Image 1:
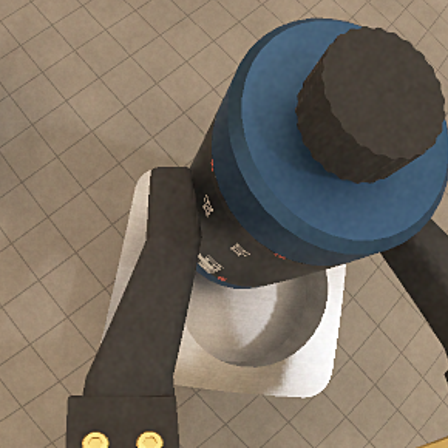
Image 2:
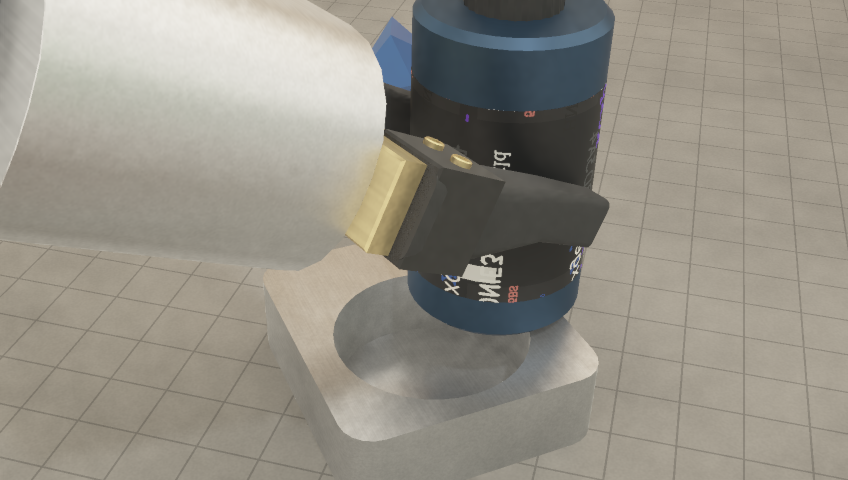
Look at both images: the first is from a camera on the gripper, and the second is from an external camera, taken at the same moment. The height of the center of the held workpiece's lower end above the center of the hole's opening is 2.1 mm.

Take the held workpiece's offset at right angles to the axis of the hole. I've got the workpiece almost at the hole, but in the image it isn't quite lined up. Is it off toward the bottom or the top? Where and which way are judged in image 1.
top

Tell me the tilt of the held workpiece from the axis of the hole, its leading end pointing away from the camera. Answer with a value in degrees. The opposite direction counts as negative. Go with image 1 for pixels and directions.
0
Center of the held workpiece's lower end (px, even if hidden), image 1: [242, 219]
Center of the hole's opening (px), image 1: [256, 289]
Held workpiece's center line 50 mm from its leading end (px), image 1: [297, 172]
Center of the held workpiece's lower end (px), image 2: [492, 286]
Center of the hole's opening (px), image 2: [431, 331]
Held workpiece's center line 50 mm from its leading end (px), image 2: [504, 121]
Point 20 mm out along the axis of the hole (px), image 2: [433, 268]
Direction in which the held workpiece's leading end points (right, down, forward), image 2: [-0.02, 0.83, 0.56]
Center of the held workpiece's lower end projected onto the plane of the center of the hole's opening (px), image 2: [491, 292]
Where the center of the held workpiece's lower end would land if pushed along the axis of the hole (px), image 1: [240, 220]
